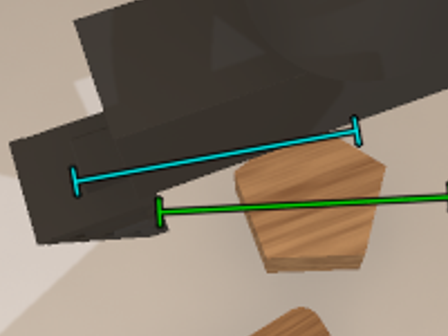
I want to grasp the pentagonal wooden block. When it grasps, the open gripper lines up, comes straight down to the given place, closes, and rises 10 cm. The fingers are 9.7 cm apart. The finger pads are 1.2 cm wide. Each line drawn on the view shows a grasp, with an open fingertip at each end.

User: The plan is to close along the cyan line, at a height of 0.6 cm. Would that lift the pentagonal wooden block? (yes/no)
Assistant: no
